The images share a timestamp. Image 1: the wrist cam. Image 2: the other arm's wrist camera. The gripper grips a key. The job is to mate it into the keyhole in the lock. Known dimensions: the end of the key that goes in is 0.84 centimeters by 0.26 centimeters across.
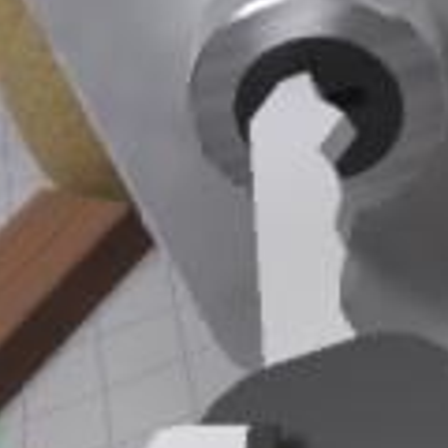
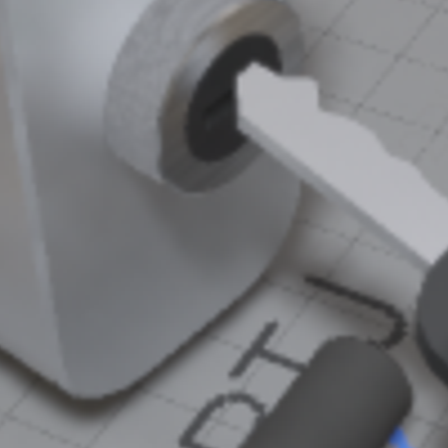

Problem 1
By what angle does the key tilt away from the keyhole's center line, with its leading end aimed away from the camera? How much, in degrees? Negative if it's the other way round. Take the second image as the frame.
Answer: -11
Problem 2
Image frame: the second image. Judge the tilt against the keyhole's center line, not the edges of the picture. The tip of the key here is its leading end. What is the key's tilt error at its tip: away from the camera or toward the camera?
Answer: The tip is off by 11° toward the camera.
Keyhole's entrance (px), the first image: (319, 111)
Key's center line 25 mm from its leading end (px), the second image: (441, 230)
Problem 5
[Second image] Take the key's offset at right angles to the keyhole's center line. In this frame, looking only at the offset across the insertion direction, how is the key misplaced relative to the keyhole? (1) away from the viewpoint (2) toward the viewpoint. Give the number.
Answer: 2
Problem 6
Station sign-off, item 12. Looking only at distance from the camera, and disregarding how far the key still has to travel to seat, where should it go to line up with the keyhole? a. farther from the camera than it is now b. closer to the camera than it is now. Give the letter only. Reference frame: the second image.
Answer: a
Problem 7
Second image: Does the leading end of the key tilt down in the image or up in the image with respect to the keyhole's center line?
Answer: Up
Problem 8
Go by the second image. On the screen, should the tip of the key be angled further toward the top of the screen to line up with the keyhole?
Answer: No
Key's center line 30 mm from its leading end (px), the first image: (326, 394)
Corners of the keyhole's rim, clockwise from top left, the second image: (203, 110), (261, 65), (262, 86), (205, 130)
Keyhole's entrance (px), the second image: (233, 97)
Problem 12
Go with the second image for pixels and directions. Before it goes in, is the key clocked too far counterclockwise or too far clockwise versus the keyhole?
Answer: counterclockwise
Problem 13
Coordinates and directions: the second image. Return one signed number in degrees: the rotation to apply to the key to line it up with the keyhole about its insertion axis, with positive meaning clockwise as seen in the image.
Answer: 6
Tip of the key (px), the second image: (245, 77)
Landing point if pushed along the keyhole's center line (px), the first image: (301, 74)
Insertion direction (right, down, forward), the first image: [-0.02, -0.73, 0.68]
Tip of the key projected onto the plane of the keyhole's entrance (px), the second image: (230, 69)
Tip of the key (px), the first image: (301, 87)
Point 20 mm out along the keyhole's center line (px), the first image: (314, 261)
